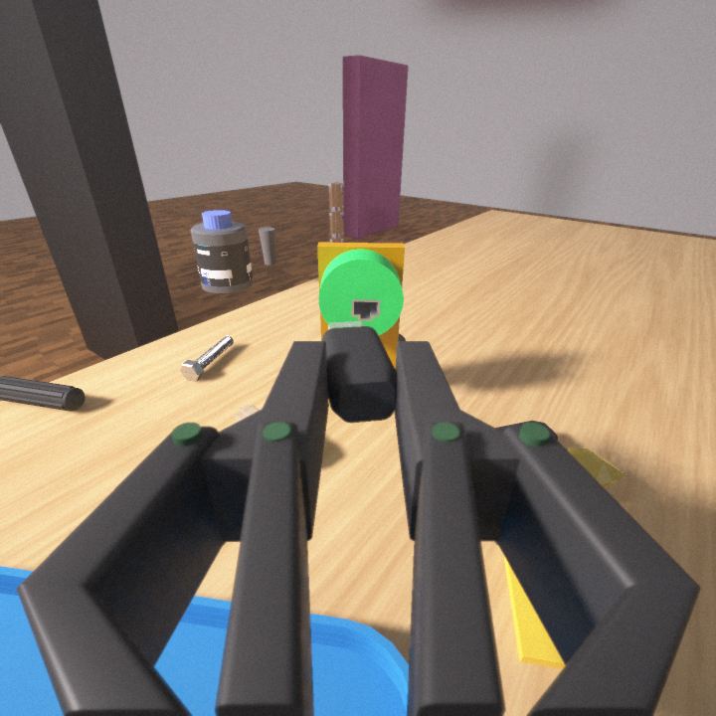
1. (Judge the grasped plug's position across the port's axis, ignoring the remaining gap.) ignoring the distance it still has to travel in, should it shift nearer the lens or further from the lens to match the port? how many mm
further from the lens, 17 mm

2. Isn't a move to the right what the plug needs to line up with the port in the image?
Yes

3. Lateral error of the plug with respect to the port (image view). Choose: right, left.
Left

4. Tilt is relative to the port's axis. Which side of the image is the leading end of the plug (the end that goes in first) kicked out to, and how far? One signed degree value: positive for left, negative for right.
7°

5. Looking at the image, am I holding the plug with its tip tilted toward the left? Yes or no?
Yes

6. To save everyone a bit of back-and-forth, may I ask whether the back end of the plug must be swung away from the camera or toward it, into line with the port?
Away

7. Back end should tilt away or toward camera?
away

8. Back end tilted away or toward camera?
toward
